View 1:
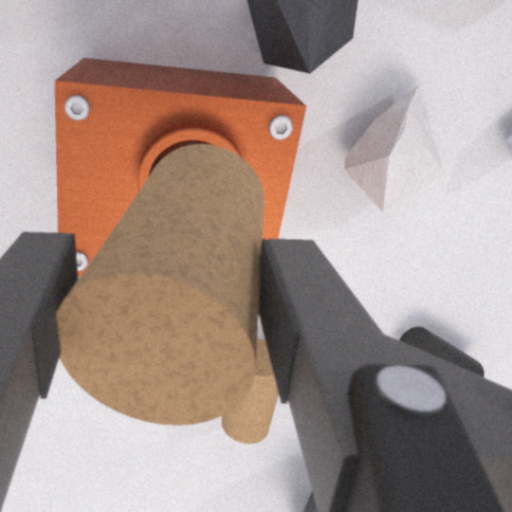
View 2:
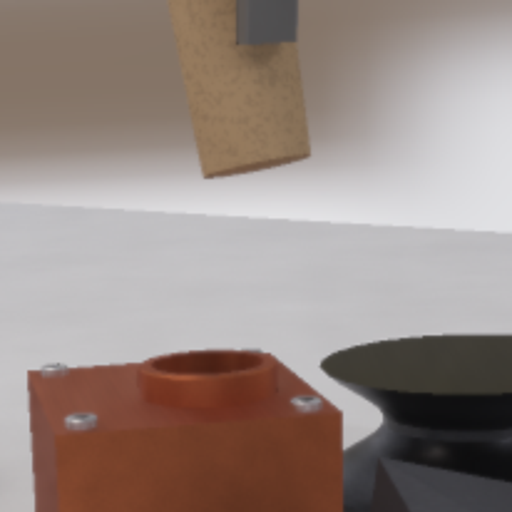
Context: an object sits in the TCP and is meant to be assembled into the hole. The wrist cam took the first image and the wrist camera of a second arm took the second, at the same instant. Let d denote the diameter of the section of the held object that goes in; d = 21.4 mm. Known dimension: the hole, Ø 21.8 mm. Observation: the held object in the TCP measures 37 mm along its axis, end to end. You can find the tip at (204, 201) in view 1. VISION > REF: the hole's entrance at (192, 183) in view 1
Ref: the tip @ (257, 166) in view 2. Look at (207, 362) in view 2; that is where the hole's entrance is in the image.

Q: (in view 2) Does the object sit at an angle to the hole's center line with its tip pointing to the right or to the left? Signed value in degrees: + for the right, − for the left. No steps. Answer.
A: 9
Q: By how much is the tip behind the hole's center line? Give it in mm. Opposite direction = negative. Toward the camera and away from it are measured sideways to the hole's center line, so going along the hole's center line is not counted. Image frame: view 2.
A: 2.1
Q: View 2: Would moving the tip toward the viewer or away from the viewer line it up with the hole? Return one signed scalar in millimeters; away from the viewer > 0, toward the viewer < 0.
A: -2.1
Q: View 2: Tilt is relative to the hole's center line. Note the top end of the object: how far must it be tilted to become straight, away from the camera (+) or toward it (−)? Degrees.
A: -10°
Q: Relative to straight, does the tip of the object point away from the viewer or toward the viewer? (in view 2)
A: toward
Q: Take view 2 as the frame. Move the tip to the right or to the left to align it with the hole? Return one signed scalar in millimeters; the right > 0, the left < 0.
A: -10.1
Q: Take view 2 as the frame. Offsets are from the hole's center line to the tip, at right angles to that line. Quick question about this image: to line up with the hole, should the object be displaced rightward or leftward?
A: It should be displaced leftward.
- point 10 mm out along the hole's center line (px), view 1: (193, 199)
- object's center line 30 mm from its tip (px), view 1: (166, 313)
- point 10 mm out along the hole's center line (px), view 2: (205, 310)
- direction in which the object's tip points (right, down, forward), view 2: [0.19, 0.97, 0.14]
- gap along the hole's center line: 36.1 mm
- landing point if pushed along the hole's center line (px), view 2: (259, 358)
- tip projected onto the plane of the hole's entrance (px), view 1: (196, 142)
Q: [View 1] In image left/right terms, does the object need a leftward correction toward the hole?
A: Yes
